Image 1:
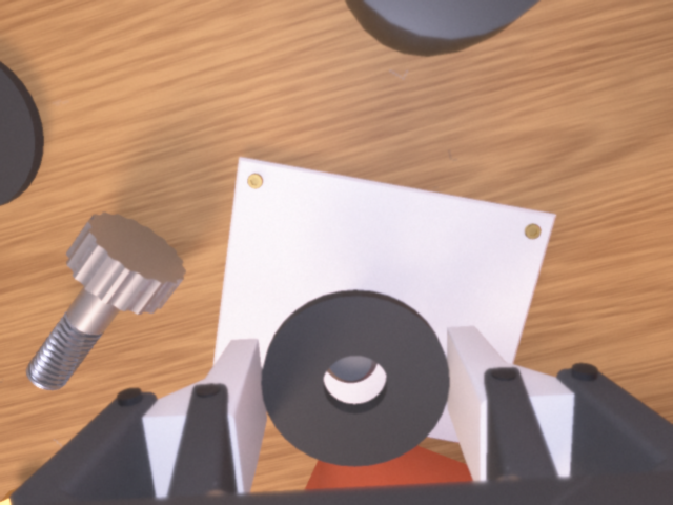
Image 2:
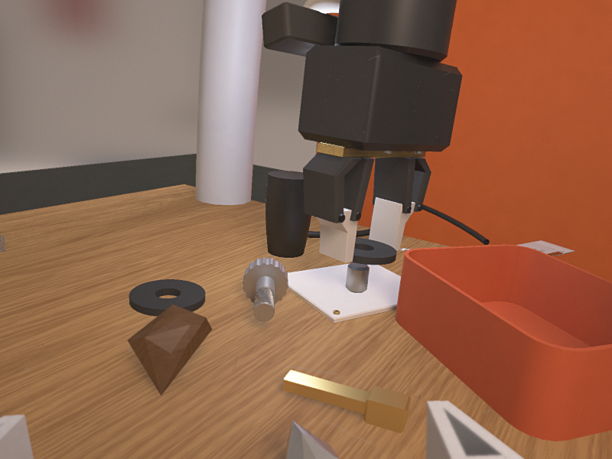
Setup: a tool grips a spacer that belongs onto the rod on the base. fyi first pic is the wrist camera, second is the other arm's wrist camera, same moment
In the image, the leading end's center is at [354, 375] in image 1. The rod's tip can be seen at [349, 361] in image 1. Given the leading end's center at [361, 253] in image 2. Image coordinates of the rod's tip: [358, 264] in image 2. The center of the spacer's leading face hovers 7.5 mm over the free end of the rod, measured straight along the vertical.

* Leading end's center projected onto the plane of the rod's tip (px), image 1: [355, 362]
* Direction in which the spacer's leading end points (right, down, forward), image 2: [-0.11, 0.96, 0.25]
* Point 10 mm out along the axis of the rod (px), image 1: [348, 379]
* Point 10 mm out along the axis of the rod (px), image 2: [360, 250]

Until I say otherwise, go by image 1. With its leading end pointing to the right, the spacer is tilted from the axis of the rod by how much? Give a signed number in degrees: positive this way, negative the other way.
-3
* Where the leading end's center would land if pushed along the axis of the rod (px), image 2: [360, 264]

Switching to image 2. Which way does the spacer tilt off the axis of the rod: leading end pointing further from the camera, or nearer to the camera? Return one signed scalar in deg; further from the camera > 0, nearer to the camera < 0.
-2

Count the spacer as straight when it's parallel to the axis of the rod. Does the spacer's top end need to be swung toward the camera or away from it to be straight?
The top end needs to be swung toward the camera.
